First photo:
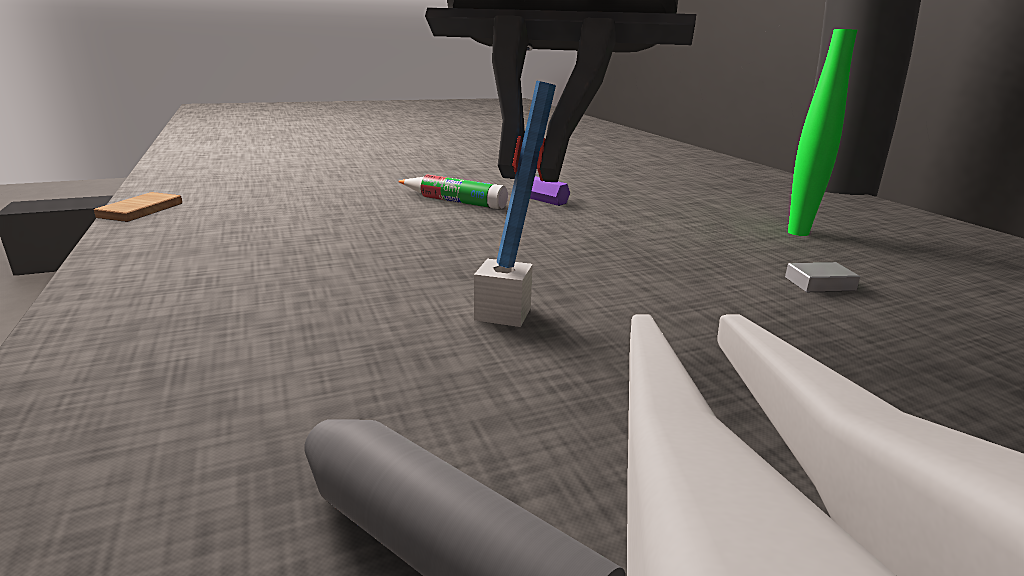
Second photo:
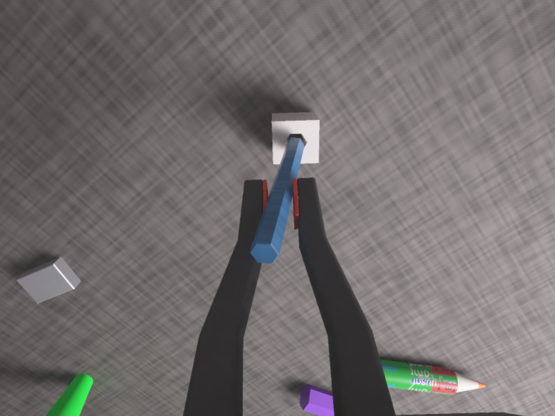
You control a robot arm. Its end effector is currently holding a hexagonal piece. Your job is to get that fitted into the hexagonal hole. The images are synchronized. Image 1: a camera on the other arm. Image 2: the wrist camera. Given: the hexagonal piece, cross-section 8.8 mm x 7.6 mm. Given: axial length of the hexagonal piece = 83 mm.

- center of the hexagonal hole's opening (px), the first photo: (504, 269)
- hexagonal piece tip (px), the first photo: (504, 265)
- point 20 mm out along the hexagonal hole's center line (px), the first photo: (505, 228)
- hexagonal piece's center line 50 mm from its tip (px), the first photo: (528, 159)
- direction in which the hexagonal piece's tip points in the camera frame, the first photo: [-0.22, 0.92, 0.32]
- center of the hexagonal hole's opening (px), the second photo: (295, 142)
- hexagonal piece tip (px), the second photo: (295, 145)
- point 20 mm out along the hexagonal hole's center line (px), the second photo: (298, 153)
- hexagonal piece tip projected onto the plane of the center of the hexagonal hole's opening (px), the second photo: (295, 144)
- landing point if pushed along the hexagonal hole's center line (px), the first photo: (504, 268)

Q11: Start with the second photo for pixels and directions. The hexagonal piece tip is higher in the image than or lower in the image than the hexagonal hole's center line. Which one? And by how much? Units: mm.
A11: lower, 0.6 mm

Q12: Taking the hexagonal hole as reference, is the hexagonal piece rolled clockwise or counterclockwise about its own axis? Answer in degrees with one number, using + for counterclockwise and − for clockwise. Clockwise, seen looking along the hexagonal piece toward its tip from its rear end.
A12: +0.4

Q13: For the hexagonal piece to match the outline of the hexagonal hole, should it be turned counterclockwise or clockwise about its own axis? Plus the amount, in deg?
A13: clockwise, 0.4°

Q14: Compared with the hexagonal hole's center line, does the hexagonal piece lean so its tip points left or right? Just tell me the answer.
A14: right

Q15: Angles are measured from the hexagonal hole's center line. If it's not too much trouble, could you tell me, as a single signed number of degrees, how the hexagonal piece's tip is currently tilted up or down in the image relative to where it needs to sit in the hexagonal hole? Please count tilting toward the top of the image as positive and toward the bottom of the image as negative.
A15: +7.6°

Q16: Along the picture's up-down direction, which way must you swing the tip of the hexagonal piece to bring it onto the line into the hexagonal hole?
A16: Downward

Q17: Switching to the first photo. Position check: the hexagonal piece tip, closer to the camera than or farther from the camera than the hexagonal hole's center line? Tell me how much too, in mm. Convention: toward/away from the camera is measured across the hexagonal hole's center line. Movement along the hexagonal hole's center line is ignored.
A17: farther, 0.6 mm

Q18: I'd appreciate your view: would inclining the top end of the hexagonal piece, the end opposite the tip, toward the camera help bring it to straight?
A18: Yes

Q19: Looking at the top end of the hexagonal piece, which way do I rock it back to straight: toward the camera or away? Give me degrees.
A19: Toward the camera, 4.8°
